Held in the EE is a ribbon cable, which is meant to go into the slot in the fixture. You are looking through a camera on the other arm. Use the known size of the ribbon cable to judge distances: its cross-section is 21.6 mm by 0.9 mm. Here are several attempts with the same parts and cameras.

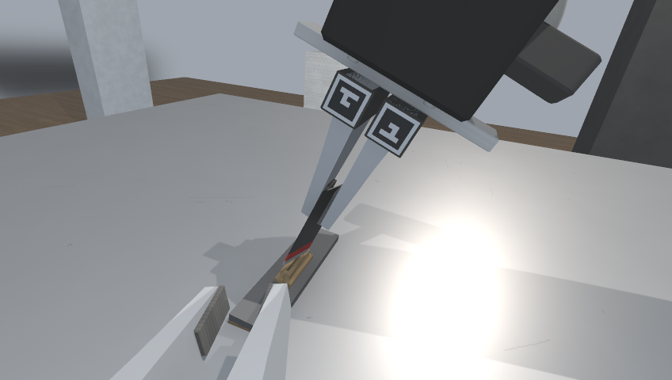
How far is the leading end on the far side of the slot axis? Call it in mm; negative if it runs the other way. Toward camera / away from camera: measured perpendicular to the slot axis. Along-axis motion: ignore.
-1.9
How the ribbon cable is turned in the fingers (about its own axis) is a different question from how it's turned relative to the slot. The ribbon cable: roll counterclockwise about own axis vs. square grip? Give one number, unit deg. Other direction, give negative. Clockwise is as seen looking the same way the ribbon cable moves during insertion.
-15.5
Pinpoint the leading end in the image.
(295, 258)
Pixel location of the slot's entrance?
(295, 259)
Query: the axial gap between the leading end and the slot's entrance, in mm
2.6

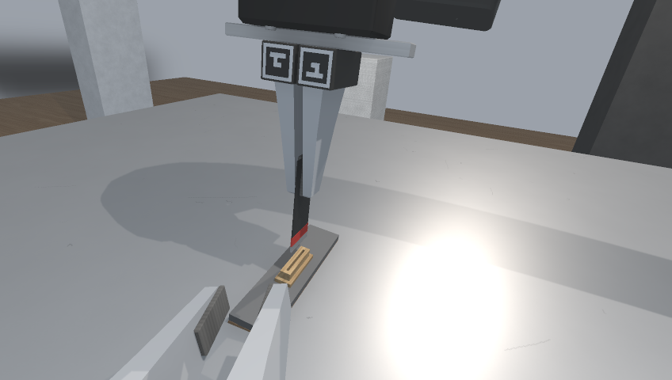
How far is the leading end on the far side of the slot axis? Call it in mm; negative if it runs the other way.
6.3
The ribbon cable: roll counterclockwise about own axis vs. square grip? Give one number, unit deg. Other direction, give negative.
0.0
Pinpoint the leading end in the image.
(298, 243)
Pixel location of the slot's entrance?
(295, 259)
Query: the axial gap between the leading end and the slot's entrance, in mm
7.1

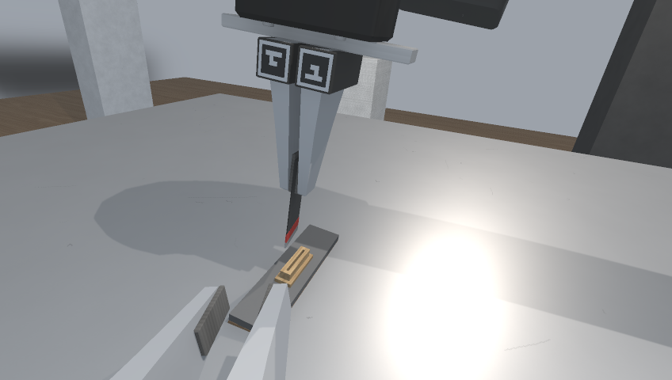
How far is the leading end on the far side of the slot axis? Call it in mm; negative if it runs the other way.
10.0
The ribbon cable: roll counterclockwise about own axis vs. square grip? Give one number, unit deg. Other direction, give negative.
7.9
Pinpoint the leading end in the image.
(291, 238)
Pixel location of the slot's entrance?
(295, 259)
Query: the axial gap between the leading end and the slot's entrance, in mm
8.0

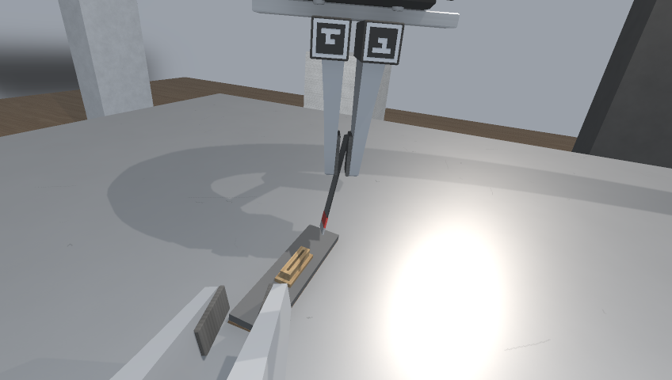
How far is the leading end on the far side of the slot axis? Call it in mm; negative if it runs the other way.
1.3
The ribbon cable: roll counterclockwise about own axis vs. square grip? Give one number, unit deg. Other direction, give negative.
2.9
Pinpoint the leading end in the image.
(321, 230)
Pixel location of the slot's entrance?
(295, 259)
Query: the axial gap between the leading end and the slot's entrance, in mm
23.2

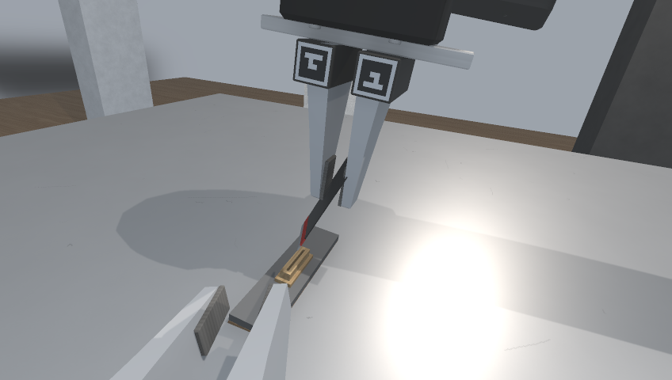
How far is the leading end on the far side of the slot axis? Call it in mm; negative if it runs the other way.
4.9
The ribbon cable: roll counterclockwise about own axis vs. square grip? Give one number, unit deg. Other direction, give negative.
21.0
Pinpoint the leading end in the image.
(300, 237)
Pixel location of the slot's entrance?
(295, 259)
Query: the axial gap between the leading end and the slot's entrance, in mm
12.9

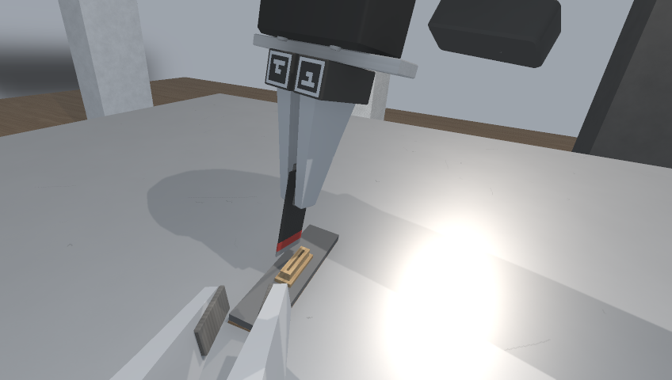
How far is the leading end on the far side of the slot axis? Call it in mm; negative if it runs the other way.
6.8
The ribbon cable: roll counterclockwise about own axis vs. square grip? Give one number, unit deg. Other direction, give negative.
5.2
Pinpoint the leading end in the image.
(287, 249)
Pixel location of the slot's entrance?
(295, 259)
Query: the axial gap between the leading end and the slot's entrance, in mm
1.7

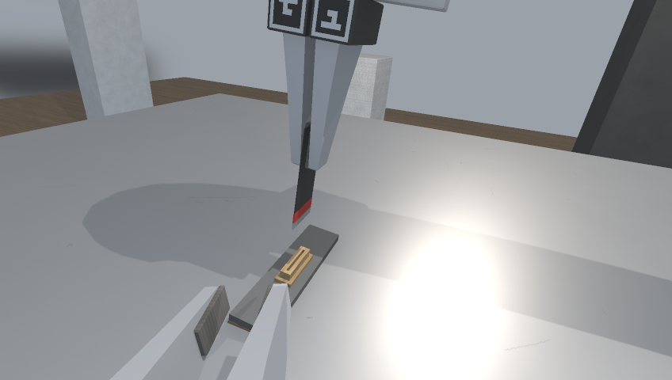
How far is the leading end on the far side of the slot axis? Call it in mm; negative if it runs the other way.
0.0
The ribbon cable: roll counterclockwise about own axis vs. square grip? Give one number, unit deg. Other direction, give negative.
0.0
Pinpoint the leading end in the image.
(301, 220)
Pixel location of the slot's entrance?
(295, 259)
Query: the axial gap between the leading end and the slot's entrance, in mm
28.9

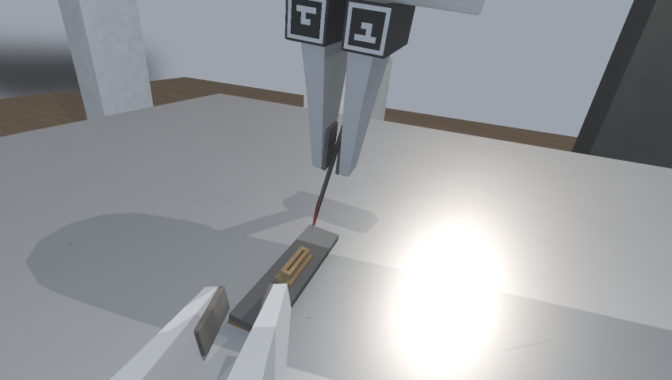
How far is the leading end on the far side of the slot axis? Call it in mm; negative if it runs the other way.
1.0
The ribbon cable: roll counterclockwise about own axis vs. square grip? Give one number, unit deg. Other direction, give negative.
19.6
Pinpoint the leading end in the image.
(314, 219)
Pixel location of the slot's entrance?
(295, 259)
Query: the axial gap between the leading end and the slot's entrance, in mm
29.9
